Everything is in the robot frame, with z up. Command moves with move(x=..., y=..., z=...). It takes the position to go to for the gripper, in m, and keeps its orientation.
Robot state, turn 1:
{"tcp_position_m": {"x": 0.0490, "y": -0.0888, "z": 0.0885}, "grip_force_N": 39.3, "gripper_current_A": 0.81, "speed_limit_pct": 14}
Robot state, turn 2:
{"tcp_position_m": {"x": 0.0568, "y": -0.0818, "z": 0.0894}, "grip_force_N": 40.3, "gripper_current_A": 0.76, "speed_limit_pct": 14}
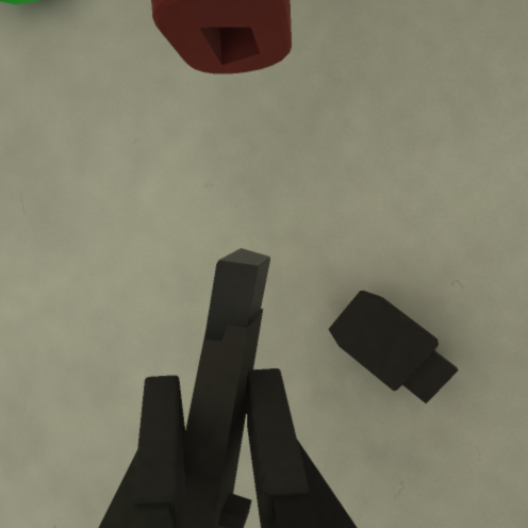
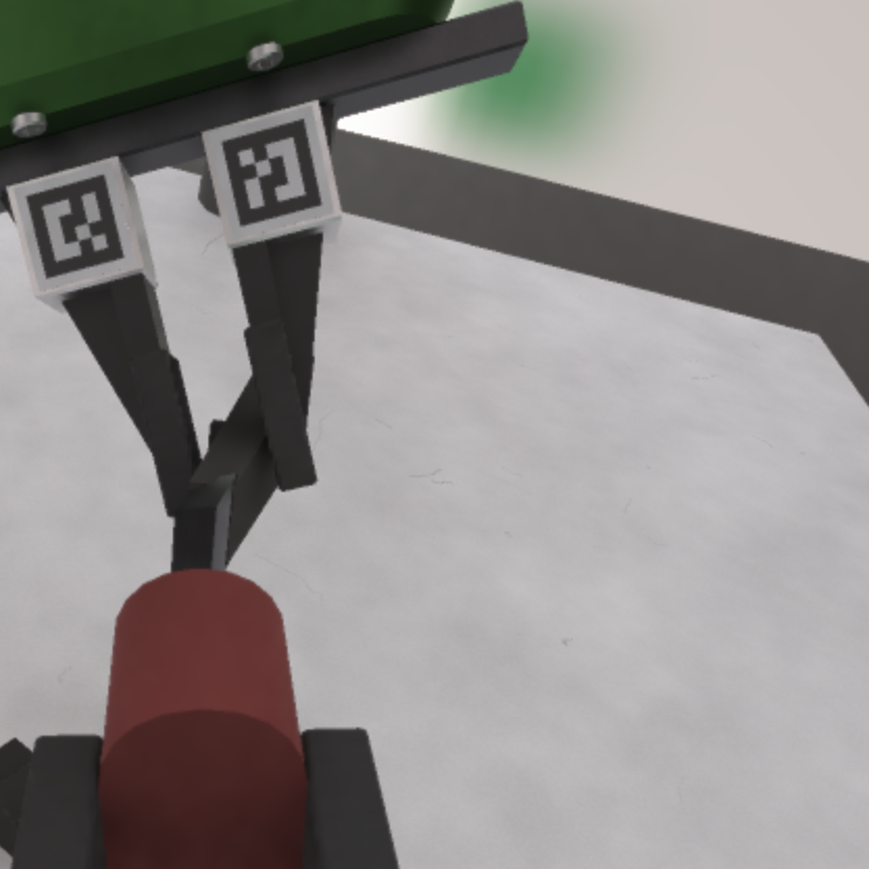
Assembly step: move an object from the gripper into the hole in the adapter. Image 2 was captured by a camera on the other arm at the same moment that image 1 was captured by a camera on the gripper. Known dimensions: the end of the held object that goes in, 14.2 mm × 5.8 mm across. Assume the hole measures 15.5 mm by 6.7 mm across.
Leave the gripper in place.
move(x=0.0568, y=-0.0818, z=0.0894)
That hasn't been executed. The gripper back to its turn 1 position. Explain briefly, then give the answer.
Now at {"x": 0.0568, "y": -0.0818, "z": 0.0894}
Move by {"x": -0.0078, "y": -0.0070, "z": -0.0009}
x: 0.0568 - 0.0078 = 0.0490
y: -0.0818 - 0.0070 = -0.0888
z: 0.0894 - 0.0009 = 0.0885
=> move(x=0.0490, y=-0.0888, z=0.0885)
